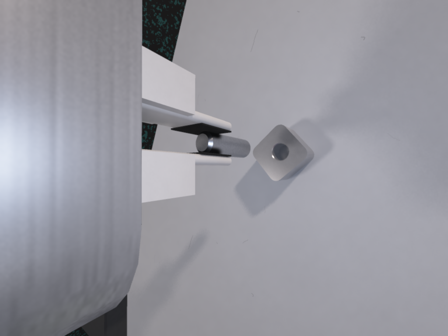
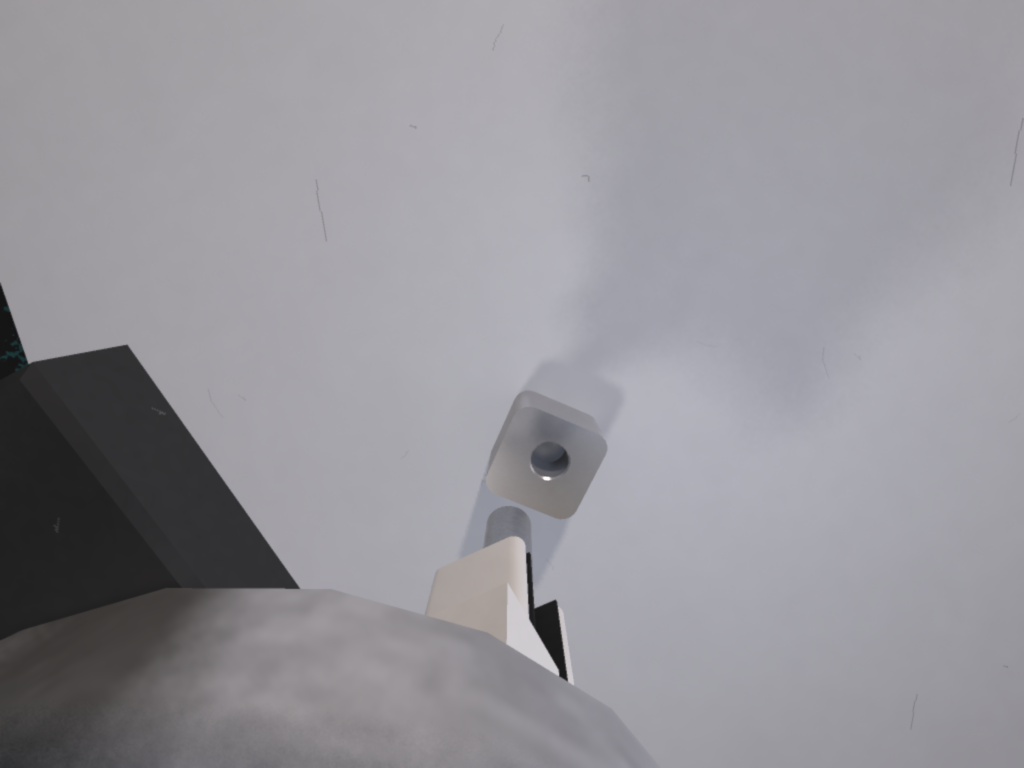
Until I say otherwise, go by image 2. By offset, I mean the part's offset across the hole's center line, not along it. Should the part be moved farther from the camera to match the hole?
No
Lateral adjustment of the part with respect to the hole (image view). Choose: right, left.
Right
